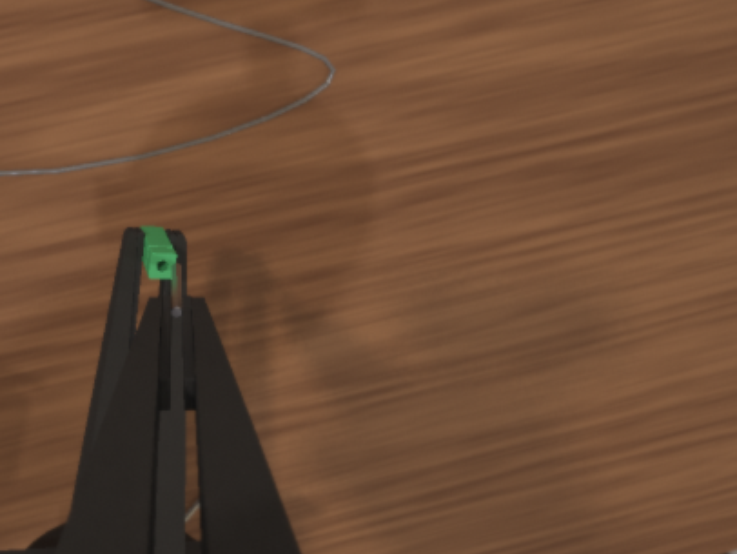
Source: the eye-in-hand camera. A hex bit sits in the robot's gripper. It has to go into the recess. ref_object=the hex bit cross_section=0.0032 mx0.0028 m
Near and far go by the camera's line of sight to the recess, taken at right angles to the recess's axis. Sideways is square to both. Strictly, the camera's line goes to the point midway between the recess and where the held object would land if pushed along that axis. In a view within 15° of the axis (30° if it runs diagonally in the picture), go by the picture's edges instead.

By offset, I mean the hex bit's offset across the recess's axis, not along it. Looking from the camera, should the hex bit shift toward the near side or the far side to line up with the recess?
Near side
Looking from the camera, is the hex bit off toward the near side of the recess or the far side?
Far side
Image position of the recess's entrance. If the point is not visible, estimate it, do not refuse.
(162, 266)
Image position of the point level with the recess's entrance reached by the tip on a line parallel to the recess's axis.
(176, 266)
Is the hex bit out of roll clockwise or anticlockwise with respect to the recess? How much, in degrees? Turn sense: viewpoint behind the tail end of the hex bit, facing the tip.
Hard to tell from this view: somewhere between 10 deg clockwise and 33 deg anticlockwise. I'd look again from closer, or from another side.
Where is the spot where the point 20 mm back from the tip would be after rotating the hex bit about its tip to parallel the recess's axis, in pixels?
(190, 297)
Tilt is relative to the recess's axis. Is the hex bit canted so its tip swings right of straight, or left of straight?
Right
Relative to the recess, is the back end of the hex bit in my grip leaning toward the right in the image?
No
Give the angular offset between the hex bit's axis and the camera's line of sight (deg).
22 deg
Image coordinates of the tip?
(176, 267)
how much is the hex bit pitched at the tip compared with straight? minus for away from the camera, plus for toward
-6°
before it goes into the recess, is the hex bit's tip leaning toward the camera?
no
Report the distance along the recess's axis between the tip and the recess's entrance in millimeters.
0 mm
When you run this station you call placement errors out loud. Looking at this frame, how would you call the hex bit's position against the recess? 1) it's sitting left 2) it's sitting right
2
